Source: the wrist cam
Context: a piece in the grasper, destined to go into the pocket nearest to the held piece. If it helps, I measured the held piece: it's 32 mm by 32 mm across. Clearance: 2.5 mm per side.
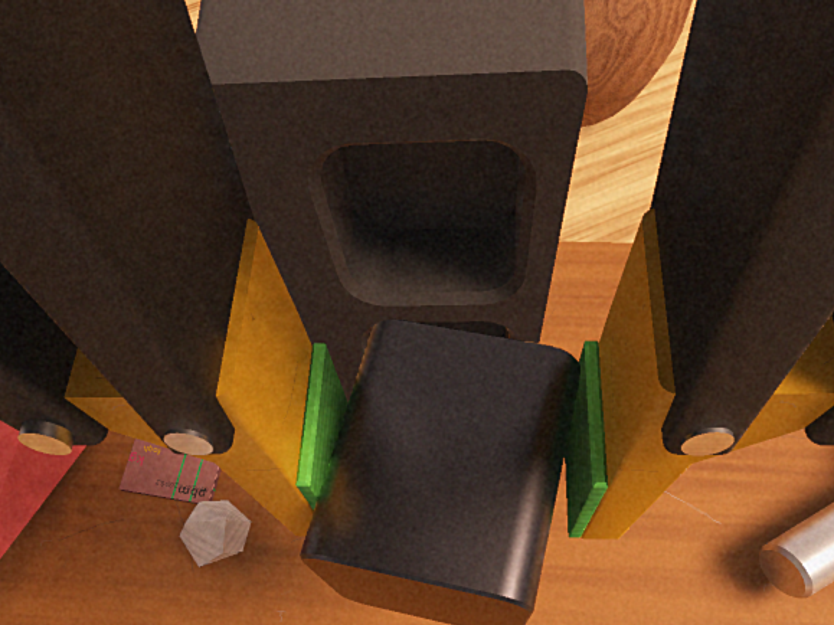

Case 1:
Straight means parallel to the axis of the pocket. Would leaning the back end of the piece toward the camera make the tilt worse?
Yes
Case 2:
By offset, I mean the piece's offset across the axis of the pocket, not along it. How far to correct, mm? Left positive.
9.3 mm
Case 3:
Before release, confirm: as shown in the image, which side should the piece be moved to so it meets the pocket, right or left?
Left
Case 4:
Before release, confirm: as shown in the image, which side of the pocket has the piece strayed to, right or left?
Right
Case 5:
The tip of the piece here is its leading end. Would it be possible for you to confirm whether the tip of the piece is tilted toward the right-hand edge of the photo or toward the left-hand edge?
It is tilted toward the right-hand edge.
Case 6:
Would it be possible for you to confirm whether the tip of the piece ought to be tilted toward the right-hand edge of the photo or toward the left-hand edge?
It ought to be tilted toward the left-hand edge.
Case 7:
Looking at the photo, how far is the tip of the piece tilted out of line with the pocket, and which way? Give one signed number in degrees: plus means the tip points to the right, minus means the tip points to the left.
12°
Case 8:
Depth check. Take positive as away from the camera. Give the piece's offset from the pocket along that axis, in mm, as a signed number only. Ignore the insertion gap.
-8.9
